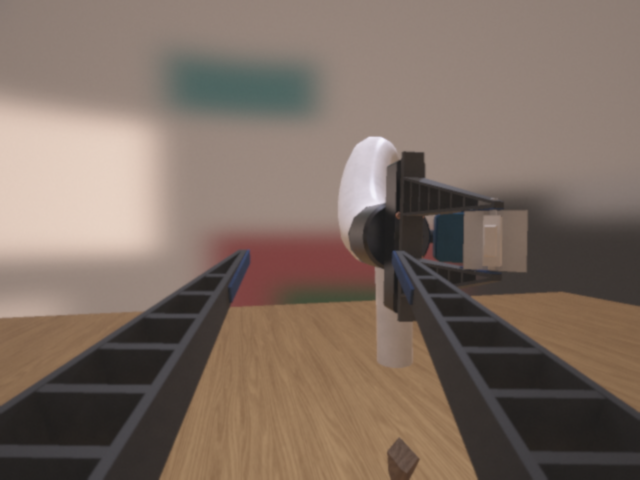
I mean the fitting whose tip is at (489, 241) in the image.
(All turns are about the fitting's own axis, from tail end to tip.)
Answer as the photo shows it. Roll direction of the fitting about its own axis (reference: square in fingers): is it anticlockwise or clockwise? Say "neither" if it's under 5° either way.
neither
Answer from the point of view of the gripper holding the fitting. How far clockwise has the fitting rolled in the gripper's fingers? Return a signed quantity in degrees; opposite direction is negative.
1
